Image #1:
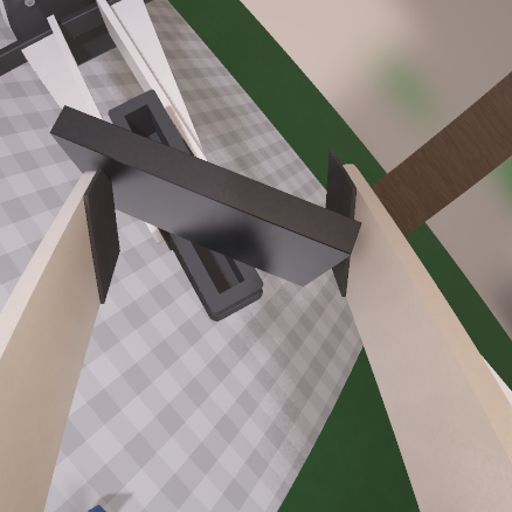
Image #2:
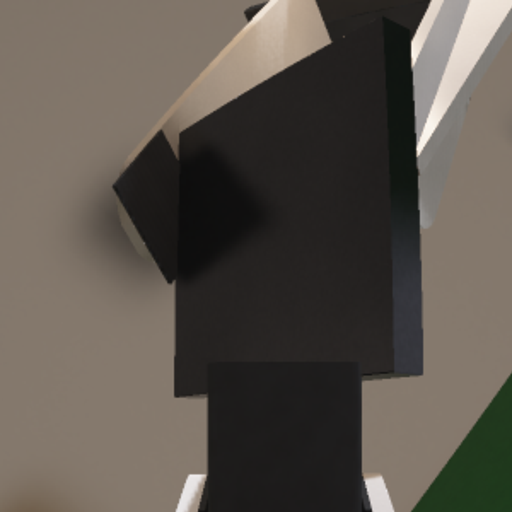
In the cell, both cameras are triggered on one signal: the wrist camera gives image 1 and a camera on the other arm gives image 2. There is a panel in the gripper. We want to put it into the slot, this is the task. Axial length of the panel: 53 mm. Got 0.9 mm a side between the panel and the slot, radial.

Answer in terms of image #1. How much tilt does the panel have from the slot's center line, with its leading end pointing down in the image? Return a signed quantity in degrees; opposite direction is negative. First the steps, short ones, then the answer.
Leading end at [208, 237]
50 mm back along its center line: [200, 181]
If it were straight, that would be at [200, 181]
The difference has a component of 0.1 px down in the image
At about 5.61 px/mm, that's 0.1 / 5.61 = 0.0 mm
Its back end leans asin(0.0 / 50) = 0° that way
So: 0
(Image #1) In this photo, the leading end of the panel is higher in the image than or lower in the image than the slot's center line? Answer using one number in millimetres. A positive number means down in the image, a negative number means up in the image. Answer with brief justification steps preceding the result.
Leading end at [208, 237], slot at [180, 194]
Gap along the axis ≈ 1.4 mm
Pushed straight in, it lands at [208, 238]
Its miss has a component of 43.8 px down in the image
Scale that way ≈ 3.63 px/mm
Offset = 43.8 / 3.63 = 12.1 mm
So: 12.1
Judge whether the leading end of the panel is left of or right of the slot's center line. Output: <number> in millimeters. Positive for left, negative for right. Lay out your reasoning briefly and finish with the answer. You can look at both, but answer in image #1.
Leading end at [208, 237], slot at [180, 194]
Gap along the axis ≈ 1.4 mm
Pushed straight in, it lands at [208, 238]
Its miss has a component of 28.8 px right
Scale that way ≈ 3.72 px/mm
Offset = 28.8 / 3.72 = 7.7 mm
So: -7.7
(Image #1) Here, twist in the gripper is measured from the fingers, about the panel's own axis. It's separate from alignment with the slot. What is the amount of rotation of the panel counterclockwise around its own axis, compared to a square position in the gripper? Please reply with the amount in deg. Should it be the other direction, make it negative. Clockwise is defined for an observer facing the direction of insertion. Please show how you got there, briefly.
Across its leading end, its midline runs from [114, 197] to [307, 276]
Square in the fingers, that would run from [104, 239] to [313, 233]
So it's rolled about 24° clockwise
So: -24
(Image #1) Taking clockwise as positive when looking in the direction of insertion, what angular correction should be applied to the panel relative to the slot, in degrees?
38°
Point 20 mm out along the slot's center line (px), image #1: [174, 171]
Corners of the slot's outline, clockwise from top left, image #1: [123, 115], [147, 104], [245, 280], [219, 294]
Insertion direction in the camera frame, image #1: [-0.01, 0.30, 0.95]
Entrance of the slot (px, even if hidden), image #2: [284, 388]
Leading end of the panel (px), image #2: [278, 387]
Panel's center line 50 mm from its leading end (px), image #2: [278, 99]
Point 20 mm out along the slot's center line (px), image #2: [283, 250]
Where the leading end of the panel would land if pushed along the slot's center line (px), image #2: [278, 396]
